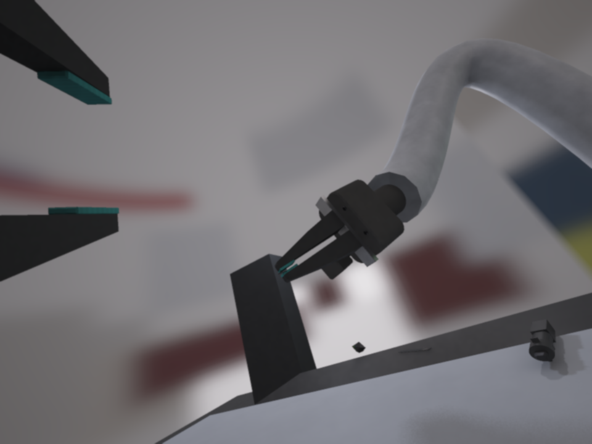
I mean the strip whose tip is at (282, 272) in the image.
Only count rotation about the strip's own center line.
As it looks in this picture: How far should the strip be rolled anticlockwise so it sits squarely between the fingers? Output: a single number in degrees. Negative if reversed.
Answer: 19.0

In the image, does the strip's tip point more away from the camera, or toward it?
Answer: Toward

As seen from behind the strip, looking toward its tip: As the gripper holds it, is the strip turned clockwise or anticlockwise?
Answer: Anticlockwise

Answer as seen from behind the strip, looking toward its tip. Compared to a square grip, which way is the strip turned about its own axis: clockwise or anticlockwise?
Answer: Anticlockwise
